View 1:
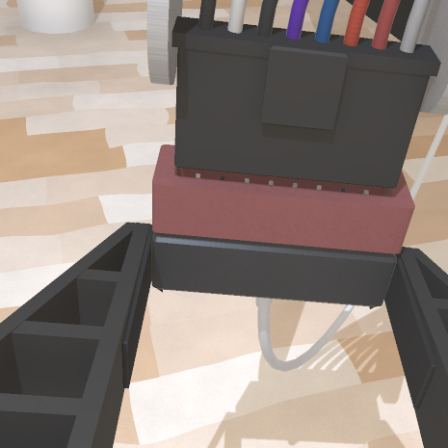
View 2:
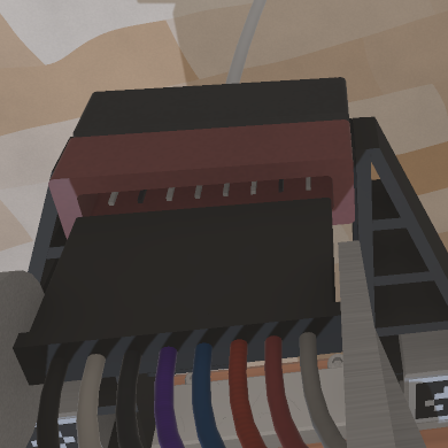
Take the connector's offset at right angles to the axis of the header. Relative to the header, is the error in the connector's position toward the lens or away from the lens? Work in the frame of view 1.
Toward the lens

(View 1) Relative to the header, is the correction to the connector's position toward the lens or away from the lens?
Away from the lens
